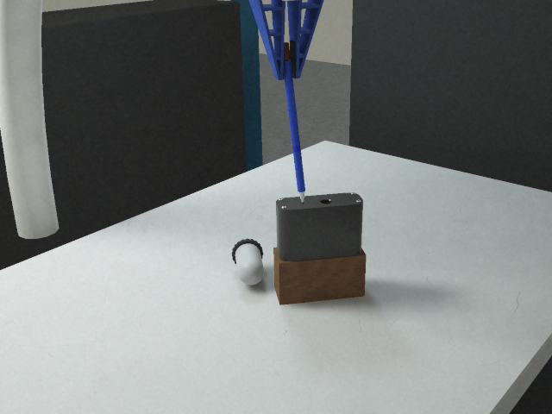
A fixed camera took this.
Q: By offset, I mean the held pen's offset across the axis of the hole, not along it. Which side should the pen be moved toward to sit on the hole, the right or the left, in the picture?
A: right
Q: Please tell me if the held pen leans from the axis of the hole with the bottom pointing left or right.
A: right
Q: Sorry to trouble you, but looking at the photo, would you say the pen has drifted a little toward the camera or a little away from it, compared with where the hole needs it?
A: toward
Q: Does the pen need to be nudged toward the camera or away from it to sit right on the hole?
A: Away from it
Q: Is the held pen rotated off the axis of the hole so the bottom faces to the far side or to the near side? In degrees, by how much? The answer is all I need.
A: 0°
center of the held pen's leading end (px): (303, 205)
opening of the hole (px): (326, 201)
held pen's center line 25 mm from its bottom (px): (300, 180)
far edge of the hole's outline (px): (326, 199)
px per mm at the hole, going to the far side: 0.4
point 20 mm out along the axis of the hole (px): (326, 182)
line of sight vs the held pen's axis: 67°
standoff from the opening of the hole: 7 mm
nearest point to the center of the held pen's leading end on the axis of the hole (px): (326, 195)
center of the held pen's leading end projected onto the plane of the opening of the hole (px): (303, 211)
